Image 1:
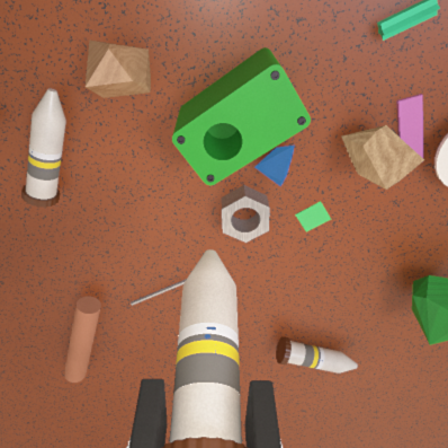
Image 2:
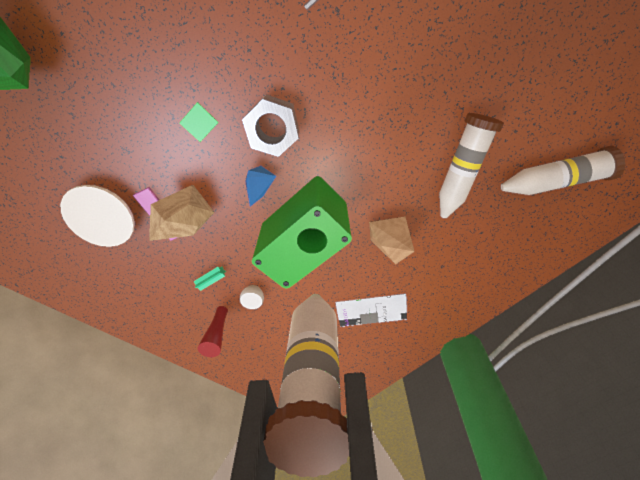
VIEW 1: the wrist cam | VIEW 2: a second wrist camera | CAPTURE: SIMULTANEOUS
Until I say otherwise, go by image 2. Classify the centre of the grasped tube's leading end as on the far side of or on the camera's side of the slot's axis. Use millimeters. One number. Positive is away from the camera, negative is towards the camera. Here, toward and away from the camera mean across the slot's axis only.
-20

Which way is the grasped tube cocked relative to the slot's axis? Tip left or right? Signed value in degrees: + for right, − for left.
1

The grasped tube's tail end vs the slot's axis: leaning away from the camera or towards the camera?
towards

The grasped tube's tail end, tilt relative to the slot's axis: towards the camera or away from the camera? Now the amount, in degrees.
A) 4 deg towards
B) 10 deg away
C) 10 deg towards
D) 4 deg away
C

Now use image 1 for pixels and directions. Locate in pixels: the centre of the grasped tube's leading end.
[210, 253]

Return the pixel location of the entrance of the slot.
[222, 142]

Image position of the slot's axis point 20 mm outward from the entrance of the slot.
[223, 154]

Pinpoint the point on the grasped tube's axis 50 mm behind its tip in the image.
[207, 354]

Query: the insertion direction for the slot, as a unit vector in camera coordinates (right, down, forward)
[0.00, -0.54, 0.84]

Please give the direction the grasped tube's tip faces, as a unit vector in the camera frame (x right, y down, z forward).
[0.01, -0.68, 0.73]

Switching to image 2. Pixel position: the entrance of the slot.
[312, 241]

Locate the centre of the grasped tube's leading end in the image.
[315, 298]

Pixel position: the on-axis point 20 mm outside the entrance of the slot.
[311, 255]

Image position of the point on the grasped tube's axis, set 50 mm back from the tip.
[312, 362]

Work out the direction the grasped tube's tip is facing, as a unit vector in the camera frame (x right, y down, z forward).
[0.02, -0.38, 0.92]

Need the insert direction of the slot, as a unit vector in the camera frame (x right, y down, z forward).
[0.00, -0.54, 0.84]

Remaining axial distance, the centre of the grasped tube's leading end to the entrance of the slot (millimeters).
89 mm

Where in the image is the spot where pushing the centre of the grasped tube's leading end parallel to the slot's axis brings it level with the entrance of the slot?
[316, 218]

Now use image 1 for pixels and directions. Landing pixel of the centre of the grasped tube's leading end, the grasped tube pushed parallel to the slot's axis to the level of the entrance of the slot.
[212, 171]
